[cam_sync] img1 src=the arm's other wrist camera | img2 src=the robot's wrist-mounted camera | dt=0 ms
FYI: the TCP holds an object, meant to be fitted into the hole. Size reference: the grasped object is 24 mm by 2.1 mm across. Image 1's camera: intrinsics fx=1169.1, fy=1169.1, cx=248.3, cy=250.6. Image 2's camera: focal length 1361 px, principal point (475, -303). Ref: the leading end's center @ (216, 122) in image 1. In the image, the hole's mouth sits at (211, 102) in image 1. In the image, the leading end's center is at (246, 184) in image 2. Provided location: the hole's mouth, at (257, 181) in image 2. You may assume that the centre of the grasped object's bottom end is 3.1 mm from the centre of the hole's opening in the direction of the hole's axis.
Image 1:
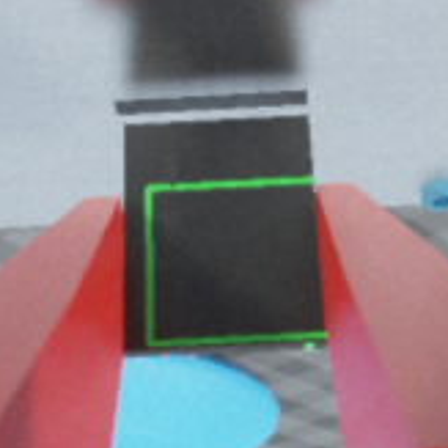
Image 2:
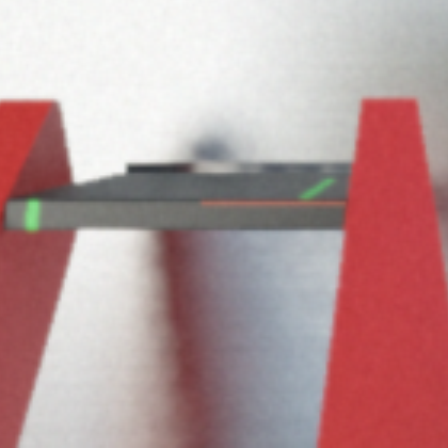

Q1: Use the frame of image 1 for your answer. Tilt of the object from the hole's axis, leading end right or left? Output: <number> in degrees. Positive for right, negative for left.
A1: 0.2
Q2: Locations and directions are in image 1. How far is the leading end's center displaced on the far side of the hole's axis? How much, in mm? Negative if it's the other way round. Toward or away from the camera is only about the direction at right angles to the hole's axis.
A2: 0.0
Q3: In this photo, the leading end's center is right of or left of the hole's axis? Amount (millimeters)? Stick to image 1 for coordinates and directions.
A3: 0.6 mm right
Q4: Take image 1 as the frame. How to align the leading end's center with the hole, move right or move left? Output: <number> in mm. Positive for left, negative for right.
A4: 0.6
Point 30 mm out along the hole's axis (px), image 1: (219, 311)
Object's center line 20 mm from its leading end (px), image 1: (221, 259)
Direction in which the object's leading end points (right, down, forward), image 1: [-0.04, -0.89, 0.45]
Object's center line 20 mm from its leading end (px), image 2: (206, 201)
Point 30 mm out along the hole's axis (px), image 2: (196, 209)
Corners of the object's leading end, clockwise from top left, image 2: (117, 172), (376, 172), (376, 196), (115, 196)
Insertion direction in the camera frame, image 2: [0.00, 0.27, 0.96]
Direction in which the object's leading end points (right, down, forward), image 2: [-0.01, 0.28, 0.96]
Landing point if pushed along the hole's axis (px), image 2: (251, 182)
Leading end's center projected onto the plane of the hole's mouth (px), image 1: (216, 102)
